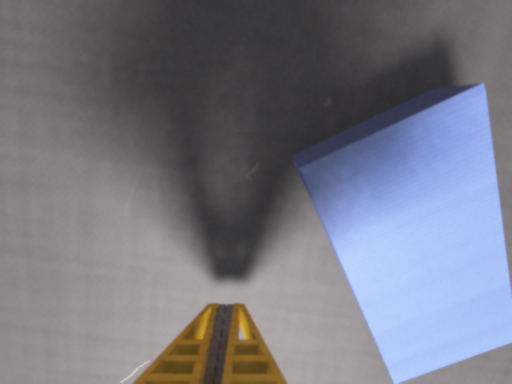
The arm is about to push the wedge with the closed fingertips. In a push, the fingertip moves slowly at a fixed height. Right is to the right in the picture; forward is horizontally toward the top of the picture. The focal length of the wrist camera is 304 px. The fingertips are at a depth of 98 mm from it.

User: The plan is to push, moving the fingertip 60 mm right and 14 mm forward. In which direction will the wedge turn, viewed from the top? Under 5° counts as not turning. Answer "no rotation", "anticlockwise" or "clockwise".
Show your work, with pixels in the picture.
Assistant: The push goes from (226, 311) to (419, 274).
In the picture, it goes mostly right.
The center of mass is at (408, 231). Projected to the push's height, it's at (413, 235).
The push's line passes below the center of mass.
Pushing right, below the center of mass, turns it counterclockwise.
Answer: anticlockwise

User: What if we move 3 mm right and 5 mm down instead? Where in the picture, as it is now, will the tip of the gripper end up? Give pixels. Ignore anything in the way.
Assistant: (238, 302)
